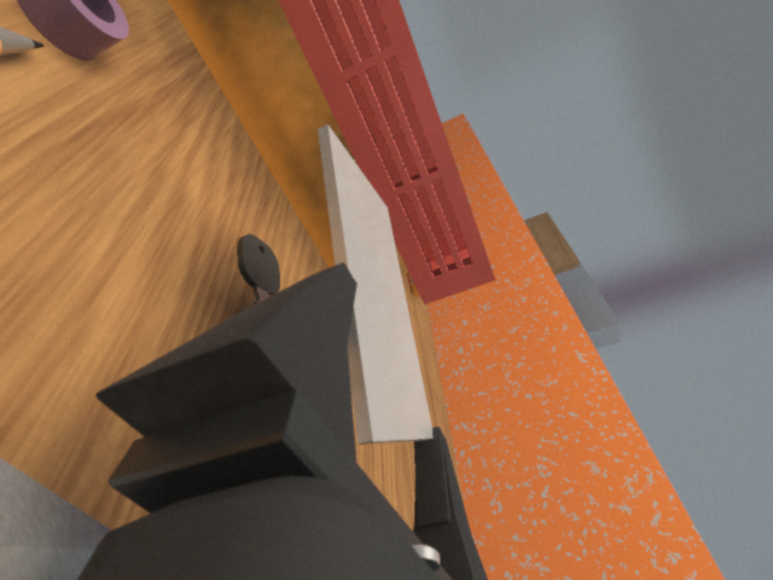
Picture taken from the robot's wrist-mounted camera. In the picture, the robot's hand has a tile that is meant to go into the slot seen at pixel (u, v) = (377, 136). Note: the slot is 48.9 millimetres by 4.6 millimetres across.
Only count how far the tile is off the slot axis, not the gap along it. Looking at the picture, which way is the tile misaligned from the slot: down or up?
Down

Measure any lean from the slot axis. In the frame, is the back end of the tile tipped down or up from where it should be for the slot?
down

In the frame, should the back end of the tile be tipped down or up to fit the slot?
up

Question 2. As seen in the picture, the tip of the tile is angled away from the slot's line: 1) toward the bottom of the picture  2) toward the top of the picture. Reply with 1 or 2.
2

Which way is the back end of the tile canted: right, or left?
It's canted right.

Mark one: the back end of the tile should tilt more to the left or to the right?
left

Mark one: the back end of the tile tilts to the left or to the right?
right

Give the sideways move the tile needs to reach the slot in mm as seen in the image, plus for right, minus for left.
+4.8 mm

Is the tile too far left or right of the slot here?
left
